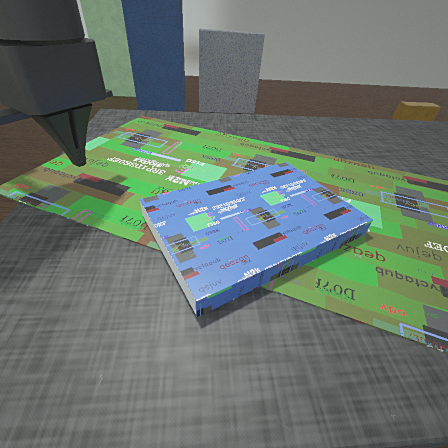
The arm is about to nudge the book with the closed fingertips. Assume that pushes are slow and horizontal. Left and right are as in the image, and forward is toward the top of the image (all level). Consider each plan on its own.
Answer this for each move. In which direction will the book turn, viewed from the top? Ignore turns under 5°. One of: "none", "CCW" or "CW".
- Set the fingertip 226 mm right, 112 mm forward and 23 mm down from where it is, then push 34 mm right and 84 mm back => CW
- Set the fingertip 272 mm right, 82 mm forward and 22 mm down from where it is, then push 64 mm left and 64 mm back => CCW
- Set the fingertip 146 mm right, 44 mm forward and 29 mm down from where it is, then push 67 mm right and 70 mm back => CW
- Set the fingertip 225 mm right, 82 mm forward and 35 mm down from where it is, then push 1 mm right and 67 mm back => CW
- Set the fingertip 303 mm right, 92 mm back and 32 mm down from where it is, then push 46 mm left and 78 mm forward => CCW
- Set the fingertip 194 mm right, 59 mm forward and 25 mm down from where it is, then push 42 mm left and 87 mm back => CCW
